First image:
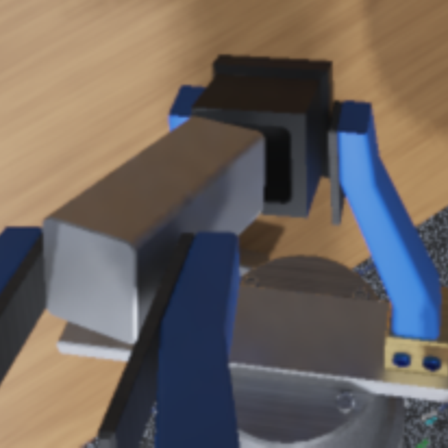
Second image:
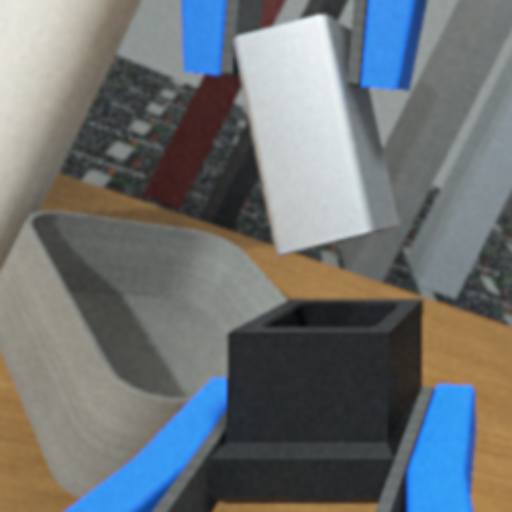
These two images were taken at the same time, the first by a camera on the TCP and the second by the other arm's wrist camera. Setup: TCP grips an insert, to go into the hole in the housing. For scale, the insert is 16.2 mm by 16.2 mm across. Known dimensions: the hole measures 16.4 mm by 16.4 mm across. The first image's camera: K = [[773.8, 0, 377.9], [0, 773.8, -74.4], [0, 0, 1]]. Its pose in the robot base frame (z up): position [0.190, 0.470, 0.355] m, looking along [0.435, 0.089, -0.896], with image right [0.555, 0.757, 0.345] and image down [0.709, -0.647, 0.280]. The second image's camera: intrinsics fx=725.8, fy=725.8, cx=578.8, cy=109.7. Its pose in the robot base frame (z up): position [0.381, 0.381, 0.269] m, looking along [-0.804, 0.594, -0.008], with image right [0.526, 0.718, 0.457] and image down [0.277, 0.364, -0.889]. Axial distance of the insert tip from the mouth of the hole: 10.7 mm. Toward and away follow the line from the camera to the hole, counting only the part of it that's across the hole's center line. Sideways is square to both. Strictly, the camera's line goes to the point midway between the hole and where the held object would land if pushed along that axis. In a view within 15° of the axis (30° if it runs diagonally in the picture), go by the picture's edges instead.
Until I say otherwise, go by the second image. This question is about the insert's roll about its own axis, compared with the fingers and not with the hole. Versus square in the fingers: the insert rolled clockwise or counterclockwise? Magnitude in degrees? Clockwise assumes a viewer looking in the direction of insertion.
clockwise, 3°
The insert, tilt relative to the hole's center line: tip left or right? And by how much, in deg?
right, 12°
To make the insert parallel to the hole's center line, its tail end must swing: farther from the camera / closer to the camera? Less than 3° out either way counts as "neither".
closer
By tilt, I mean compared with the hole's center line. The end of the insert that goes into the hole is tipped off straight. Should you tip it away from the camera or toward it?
away
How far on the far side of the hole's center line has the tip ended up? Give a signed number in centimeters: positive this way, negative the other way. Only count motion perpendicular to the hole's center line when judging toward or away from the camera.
0.63
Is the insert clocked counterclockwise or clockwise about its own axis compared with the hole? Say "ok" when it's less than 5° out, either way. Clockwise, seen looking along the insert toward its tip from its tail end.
ok
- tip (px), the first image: [225, 163]
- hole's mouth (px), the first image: [249, 163]
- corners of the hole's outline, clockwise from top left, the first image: [207, 123], [289, 128], [290, 202], [211, 196]
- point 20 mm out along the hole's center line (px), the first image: [217, 225]
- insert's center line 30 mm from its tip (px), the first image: [117, 255]
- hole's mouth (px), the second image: [335, 313]
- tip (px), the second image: [341, 240]
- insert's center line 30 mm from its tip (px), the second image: [305, 69]
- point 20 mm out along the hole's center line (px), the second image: [337, 187]
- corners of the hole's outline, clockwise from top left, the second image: [260, 326], [303, 302], [399, 302], [372, 326]
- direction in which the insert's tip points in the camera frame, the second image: [0.24, 0.97, -0.10]
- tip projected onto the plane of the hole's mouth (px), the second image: [340, 305]
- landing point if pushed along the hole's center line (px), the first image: [242, 134]
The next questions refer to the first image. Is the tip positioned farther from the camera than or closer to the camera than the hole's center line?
closer
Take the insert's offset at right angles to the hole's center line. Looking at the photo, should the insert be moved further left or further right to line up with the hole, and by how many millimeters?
Further right, 3.9 mm
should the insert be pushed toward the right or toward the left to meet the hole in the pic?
toward the right
